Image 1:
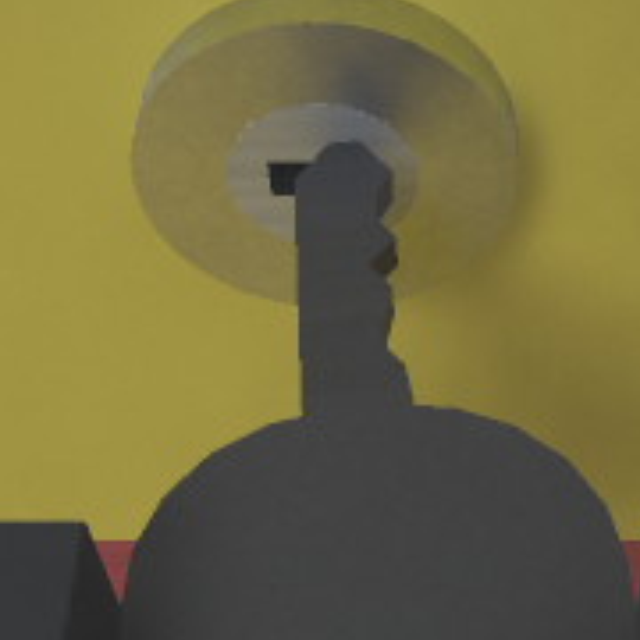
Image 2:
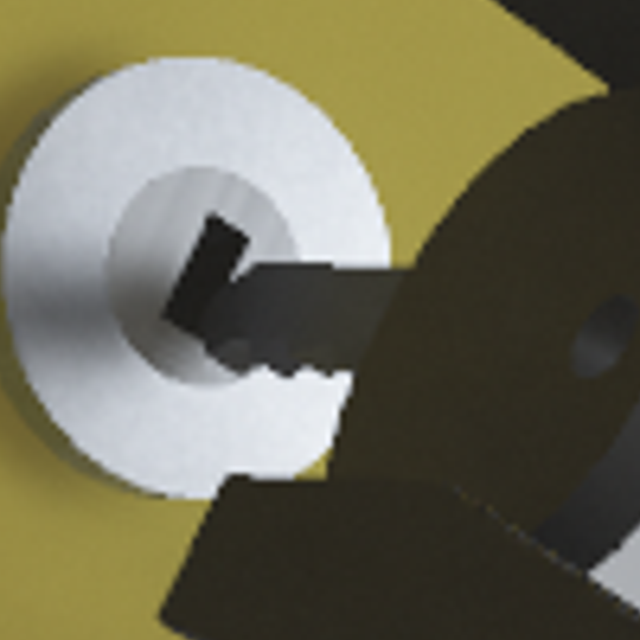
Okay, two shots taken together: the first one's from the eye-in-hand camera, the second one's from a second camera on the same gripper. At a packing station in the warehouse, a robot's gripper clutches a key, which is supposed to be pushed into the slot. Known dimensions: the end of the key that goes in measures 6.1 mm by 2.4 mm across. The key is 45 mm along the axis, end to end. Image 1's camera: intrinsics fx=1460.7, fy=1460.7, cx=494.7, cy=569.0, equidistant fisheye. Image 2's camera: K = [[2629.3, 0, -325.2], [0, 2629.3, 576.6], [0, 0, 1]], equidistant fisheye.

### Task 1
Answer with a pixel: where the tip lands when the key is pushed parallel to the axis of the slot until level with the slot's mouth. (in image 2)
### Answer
(221, 320)
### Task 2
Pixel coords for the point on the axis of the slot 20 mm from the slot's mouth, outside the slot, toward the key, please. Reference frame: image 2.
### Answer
(399, 249)
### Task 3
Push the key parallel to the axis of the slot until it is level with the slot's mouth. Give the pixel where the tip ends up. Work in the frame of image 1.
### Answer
(345, 153)
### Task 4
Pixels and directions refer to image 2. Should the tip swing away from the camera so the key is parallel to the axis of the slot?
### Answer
no
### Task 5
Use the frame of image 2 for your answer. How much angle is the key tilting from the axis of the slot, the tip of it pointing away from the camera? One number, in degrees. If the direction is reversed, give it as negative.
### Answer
4
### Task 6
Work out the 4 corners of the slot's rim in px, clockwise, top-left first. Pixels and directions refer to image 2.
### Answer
(209, 210), (250, 237), (201, 342), (159, 316)
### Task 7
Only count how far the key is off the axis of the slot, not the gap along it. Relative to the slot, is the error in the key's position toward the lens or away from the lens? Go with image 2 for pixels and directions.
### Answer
Away from the lens
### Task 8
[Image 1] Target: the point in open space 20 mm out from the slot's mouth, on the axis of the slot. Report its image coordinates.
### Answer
(294, 428)
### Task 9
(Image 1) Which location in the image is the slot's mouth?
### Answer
(322, 177)
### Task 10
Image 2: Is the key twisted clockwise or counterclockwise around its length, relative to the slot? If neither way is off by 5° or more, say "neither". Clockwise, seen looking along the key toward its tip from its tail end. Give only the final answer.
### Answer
neither
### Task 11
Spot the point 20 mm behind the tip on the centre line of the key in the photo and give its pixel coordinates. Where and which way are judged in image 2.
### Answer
(397, 334)
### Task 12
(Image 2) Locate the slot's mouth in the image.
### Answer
(205, 276)
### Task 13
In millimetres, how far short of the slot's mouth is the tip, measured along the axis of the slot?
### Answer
0 mm
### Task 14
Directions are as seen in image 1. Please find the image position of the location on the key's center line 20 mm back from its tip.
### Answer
(361, 410)
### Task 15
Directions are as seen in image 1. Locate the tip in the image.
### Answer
(345, 156)
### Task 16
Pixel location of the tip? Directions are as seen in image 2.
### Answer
(224, 320)
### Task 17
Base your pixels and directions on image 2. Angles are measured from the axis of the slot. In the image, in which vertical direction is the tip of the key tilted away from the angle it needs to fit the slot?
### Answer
Up
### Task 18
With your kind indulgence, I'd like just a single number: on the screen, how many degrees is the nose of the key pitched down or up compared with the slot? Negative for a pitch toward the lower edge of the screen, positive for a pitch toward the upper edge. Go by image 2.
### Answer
+4°
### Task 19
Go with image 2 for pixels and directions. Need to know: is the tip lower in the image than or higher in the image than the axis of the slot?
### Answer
lower
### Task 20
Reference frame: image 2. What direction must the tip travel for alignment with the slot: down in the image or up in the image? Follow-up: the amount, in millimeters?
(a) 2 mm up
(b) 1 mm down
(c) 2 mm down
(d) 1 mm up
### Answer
a
